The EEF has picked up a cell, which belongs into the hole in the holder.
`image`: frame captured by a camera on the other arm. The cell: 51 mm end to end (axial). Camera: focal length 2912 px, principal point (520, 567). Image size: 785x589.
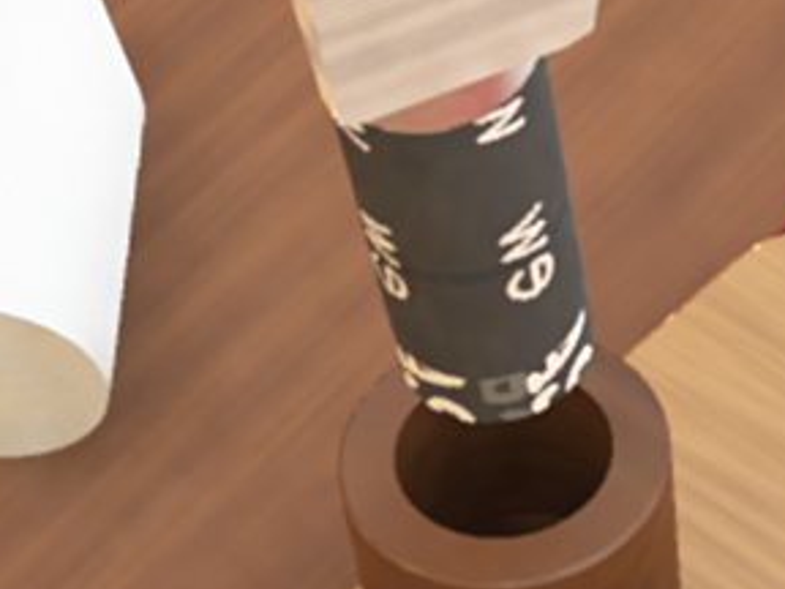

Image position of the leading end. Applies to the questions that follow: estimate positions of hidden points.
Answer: (496, 343)
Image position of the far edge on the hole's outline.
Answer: (491, 367)
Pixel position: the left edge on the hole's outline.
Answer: (393, 466)
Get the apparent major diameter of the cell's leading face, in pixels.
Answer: 195 px
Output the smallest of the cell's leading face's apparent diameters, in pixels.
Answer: 158 px
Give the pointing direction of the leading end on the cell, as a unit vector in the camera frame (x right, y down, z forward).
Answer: [0.12, 0.51, 0.85]
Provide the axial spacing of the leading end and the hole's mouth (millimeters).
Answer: 7.4 mm
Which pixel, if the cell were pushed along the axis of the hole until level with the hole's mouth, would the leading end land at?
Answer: (505, 408)
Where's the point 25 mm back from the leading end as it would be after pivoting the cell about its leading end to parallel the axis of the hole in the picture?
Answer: (461, 95)
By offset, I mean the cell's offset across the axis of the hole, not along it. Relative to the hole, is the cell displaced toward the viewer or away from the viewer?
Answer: Away from the viewer
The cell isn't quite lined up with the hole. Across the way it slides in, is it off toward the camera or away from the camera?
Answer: away
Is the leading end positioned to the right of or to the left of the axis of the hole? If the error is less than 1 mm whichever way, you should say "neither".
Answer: neither
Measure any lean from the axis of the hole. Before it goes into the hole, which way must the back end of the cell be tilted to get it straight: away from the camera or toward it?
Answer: The back end must be tilted 6° away from the camera.
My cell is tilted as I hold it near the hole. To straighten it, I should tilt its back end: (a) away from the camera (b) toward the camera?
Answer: a
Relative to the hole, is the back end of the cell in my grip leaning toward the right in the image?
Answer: No
